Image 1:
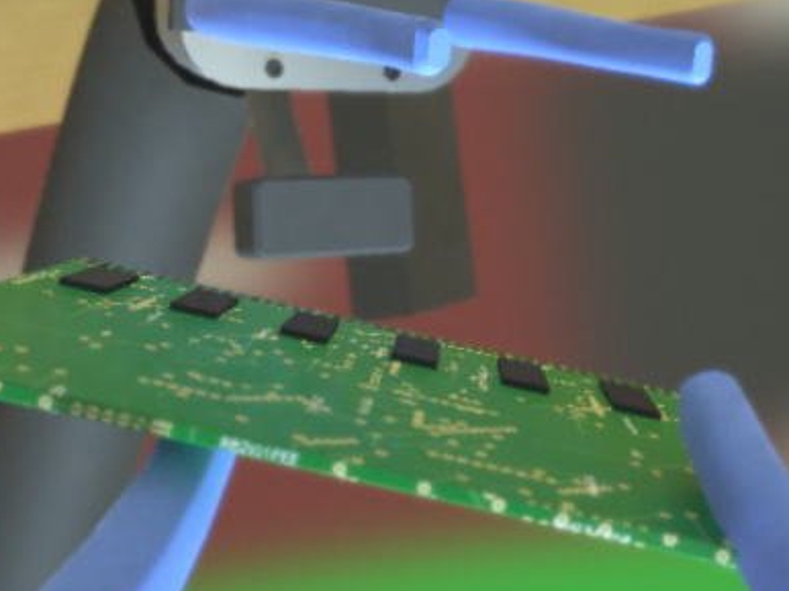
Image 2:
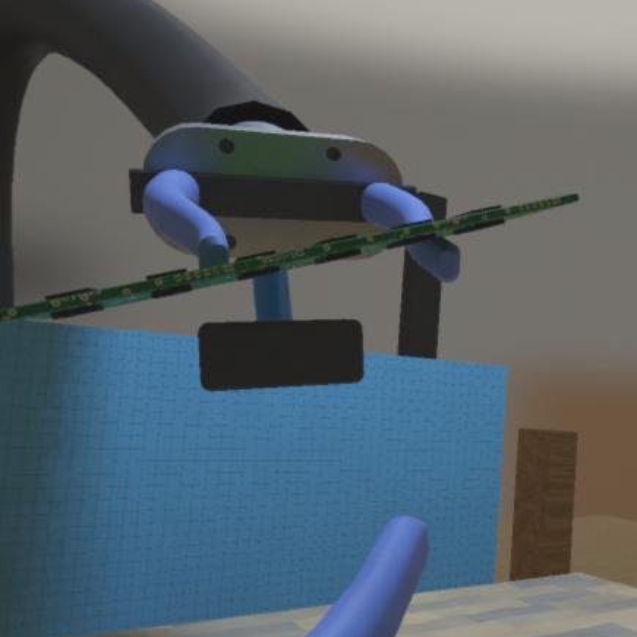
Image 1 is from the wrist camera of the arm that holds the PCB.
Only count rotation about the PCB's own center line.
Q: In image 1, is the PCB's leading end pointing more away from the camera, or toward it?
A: away
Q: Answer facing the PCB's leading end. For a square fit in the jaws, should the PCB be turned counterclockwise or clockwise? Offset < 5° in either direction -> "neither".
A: clockwise
